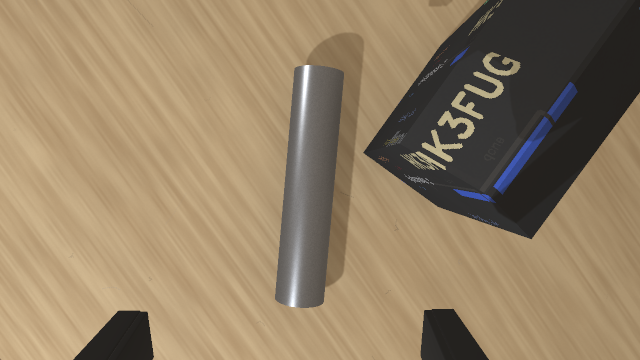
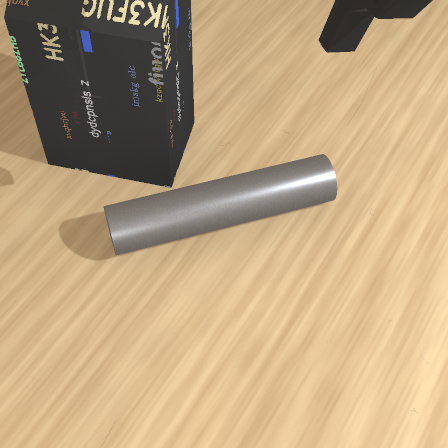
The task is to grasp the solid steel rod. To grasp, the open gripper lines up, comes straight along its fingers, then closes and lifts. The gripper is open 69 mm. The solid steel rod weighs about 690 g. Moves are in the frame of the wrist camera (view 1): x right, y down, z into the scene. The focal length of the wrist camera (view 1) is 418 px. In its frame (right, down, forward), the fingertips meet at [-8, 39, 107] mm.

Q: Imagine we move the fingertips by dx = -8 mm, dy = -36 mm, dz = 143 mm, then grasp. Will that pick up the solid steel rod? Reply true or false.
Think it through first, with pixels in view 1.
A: Open fingertips: [234, 185] and [349, 185]
Their height above the table: 10 mm
Way in: clear.
The fingers overlap it by 21 mm from their tips.
Width at the pads: 29 mm
Once gripped, the pads press on it head-on.
Weight: about 690 g
Center of mass: [309, 186]
The pads can hold that.
Answer: true

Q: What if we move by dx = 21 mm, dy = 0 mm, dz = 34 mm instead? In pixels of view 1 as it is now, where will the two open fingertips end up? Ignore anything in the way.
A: [255, 296] and [461, 295]

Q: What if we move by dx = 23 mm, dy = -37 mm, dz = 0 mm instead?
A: [242, 189] and [512, 188]

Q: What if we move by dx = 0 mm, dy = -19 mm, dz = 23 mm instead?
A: [183, 243] and [404, 242]
